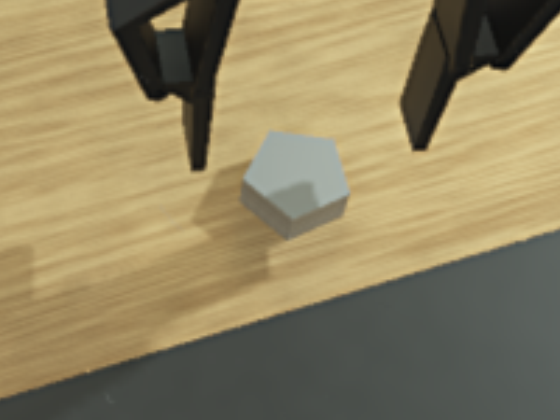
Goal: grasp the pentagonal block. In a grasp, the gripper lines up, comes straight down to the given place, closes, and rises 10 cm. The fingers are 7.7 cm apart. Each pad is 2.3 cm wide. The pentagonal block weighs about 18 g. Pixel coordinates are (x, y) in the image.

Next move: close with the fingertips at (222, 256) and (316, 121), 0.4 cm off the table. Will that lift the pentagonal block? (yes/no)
yes
